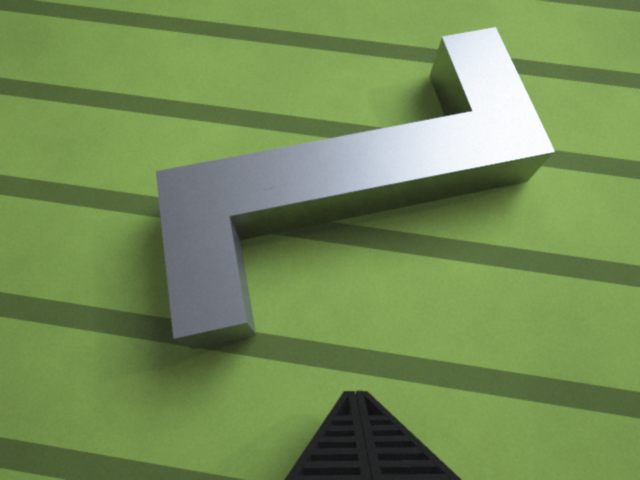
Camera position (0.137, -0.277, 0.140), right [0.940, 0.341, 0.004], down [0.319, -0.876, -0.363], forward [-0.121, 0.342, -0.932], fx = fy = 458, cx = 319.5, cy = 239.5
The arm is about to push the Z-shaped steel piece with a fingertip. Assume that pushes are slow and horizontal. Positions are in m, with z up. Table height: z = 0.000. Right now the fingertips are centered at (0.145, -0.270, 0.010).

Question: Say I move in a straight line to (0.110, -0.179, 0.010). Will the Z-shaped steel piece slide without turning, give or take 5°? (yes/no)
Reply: no

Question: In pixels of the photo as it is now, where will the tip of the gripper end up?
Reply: (344, 103)

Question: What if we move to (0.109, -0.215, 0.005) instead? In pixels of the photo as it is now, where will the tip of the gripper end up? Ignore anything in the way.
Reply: (304, 197)

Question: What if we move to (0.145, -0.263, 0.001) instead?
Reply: (360, 380)

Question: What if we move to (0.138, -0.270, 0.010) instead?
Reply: (331, 391)
